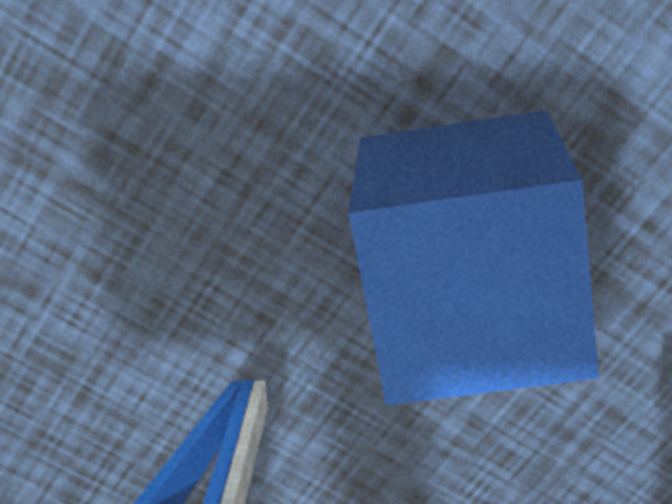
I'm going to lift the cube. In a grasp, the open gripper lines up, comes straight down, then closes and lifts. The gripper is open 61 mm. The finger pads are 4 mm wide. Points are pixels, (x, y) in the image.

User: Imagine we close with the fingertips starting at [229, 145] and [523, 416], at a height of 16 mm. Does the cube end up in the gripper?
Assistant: No.
